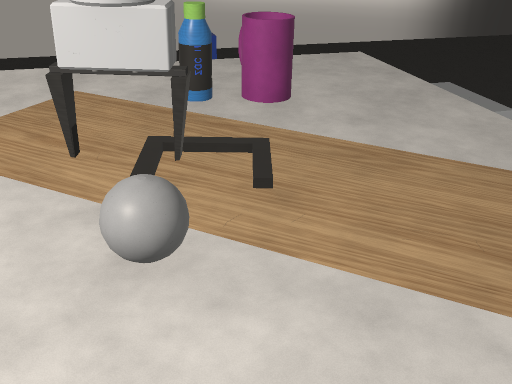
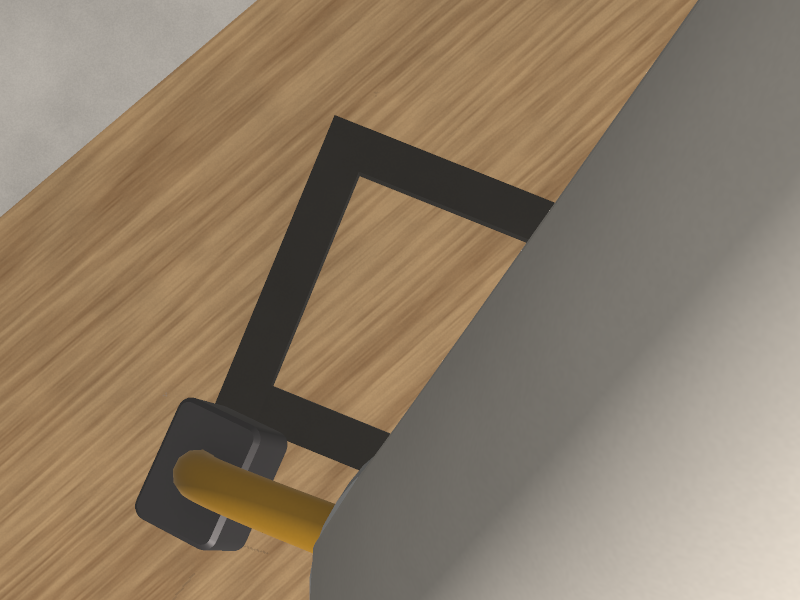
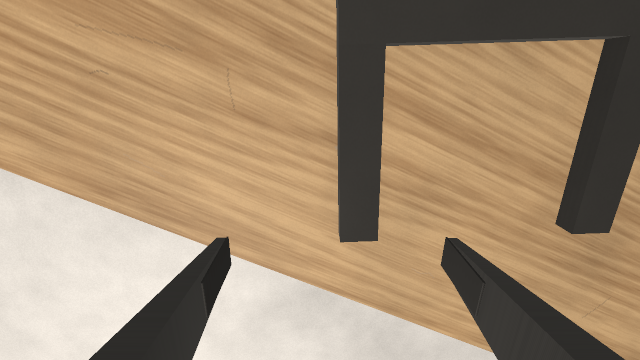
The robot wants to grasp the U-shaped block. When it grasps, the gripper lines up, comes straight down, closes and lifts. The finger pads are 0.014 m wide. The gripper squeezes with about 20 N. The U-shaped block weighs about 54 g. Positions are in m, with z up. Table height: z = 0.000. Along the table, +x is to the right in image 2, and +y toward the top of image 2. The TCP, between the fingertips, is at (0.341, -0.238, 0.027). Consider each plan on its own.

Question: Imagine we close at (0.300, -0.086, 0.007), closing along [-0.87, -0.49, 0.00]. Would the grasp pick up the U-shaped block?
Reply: No

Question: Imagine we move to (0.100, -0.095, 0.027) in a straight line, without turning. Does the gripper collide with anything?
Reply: Yes

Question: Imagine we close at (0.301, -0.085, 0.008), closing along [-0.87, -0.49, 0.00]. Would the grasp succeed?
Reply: No

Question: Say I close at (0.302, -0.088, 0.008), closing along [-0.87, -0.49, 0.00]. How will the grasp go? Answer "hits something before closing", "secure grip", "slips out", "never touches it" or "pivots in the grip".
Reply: slips out

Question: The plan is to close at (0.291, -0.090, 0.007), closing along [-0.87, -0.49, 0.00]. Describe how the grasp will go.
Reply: It slips out as the fingers close.

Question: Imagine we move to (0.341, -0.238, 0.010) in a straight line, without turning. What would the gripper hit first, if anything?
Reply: Nothing

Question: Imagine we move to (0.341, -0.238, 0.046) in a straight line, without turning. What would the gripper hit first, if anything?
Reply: Nothing

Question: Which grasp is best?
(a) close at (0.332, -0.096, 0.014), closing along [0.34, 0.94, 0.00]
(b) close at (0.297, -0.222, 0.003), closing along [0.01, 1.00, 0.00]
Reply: (b)

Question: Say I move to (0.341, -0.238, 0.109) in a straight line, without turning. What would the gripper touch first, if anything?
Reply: Nothing

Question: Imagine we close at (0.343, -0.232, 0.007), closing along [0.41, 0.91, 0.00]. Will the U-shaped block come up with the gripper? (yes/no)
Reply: yes

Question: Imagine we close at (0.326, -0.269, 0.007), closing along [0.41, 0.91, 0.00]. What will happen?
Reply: A finger hits the U-shaped block on the way in.

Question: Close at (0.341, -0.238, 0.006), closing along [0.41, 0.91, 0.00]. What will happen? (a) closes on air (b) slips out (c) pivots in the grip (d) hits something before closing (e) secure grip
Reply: e

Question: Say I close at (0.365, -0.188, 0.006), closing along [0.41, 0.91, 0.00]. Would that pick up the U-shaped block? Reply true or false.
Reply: false
